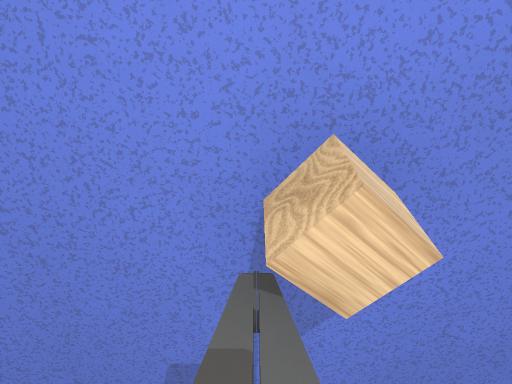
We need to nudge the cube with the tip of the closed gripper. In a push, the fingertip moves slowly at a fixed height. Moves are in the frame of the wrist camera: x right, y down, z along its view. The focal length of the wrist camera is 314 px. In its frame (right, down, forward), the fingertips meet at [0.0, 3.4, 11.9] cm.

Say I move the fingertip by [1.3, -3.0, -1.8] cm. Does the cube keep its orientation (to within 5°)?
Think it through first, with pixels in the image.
The push goes from [256, 282] to [295, 206].
In the image, it goes mostly up.
The center of mass is at [339, 224]. Projected to the push's height, it's at [337, 218].
The push's line passes left of the center of mass.
Pushing up, left of the center of mass, turns it clockwise.
Answer: No

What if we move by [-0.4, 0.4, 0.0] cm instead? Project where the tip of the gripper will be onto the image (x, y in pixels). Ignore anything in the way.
[245, 292]

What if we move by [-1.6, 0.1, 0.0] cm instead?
[214, 285]
